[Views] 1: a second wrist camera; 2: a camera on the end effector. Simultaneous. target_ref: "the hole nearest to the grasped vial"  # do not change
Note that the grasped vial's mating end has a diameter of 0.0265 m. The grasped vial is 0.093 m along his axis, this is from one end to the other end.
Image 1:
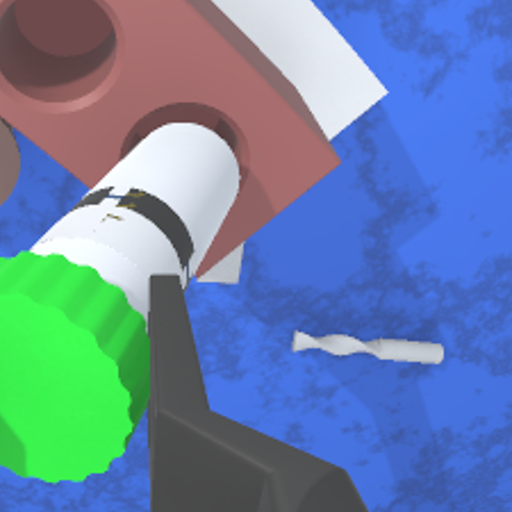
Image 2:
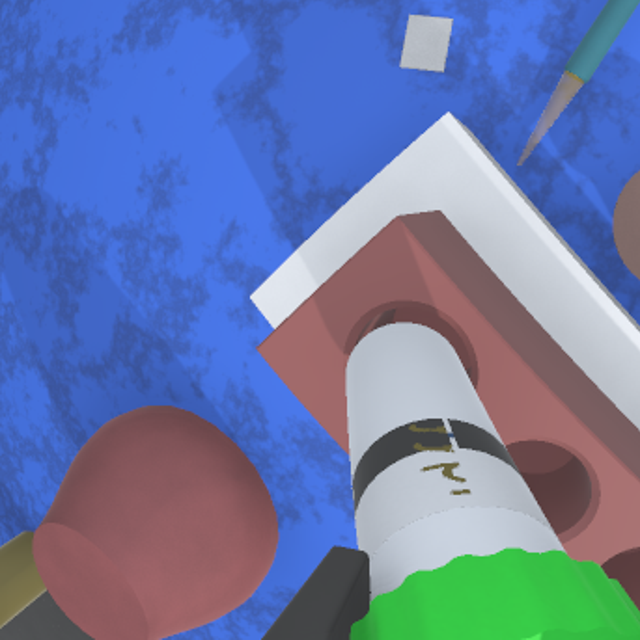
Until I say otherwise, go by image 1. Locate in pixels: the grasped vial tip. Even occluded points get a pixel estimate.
(187, 173)
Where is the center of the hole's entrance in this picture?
(185, 163)
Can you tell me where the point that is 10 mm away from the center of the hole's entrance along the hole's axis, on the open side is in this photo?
(188, 181)
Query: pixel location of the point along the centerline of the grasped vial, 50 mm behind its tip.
(120, 261)
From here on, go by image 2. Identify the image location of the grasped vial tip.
(403, 375)
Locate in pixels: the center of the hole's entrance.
(409, 368)
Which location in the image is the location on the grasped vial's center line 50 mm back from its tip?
(440, 504)
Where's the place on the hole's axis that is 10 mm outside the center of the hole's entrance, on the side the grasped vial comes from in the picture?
(399, 381)
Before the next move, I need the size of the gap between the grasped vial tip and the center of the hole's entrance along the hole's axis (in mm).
6 mm
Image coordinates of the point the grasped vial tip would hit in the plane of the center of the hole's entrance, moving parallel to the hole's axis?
(409, 368)
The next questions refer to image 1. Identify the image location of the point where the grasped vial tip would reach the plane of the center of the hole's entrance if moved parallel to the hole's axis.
(185, 163)
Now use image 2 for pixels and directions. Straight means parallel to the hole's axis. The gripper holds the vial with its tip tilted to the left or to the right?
The tip is tilted to the left.
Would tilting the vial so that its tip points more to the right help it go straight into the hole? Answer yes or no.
yes
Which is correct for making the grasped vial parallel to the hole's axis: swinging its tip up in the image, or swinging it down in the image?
Down
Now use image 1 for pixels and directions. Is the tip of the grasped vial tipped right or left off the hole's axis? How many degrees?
Right, 17.5°
